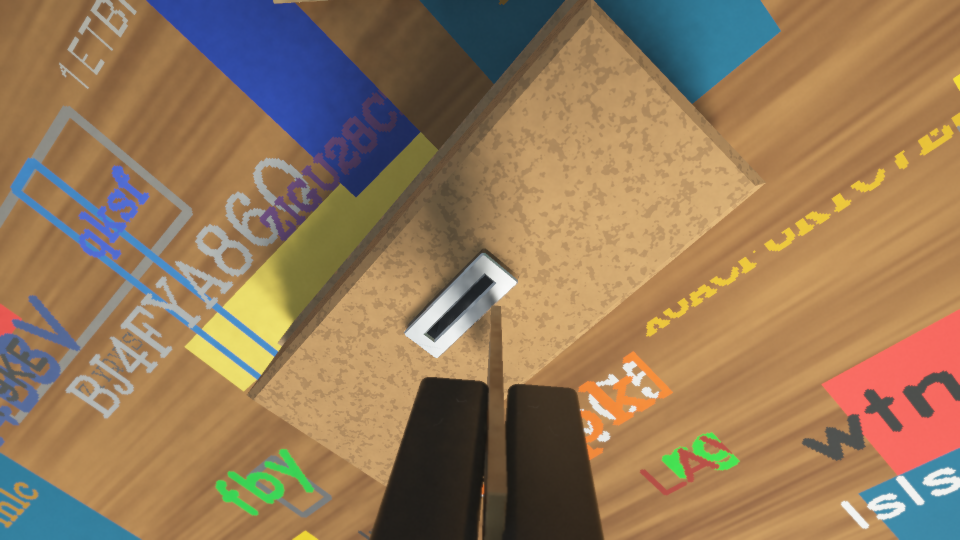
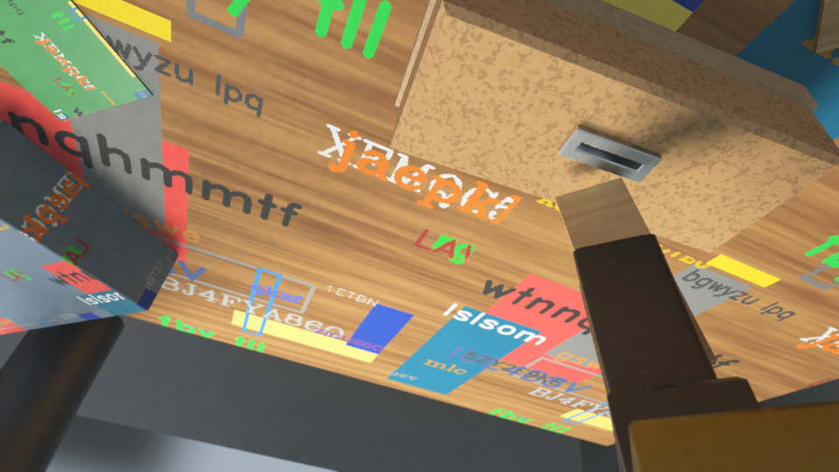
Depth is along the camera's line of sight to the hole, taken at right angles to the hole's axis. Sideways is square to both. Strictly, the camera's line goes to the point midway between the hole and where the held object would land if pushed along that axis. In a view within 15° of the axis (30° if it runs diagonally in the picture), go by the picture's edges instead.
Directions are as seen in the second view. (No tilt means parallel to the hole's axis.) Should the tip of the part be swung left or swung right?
It should be swung right.
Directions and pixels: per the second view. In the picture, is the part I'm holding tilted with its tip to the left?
Yes
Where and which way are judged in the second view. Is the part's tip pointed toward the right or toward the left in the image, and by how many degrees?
Toward the left, 10.1°
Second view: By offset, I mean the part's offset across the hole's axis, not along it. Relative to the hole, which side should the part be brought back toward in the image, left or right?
Right
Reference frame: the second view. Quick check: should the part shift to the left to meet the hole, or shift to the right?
It should shift to the right.
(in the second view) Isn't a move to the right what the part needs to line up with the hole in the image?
Yes
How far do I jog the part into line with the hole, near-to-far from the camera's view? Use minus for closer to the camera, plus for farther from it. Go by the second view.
-7.9 mm
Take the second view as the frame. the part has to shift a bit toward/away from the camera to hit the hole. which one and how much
toward, 7.9 mm
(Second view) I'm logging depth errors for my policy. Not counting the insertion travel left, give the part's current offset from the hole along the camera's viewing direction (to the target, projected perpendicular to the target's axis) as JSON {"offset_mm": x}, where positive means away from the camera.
{"offset_mm": 7.9}
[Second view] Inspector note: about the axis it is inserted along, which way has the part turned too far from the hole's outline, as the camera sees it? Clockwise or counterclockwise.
counterclockwise
